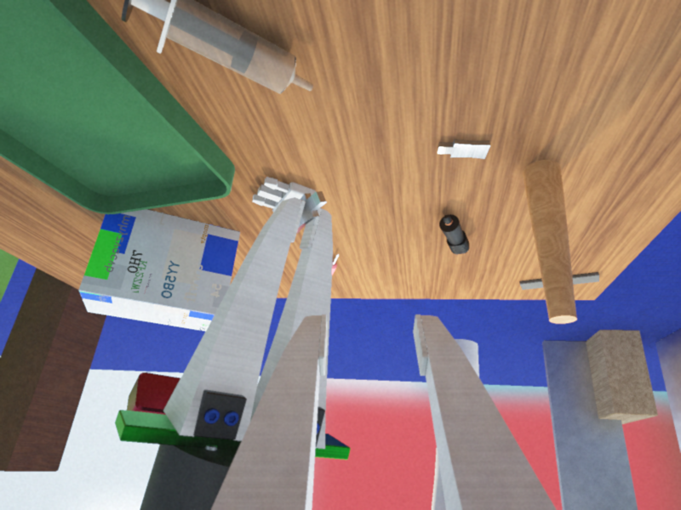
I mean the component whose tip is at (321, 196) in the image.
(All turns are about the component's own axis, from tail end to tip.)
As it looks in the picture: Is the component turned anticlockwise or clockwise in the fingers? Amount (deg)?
Anticlockwise, 30 degrees
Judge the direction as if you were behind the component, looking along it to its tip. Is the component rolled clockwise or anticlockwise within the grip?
Clockwise
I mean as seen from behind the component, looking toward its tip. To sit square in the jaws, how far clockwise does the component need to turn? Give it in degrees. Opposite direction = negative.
-30
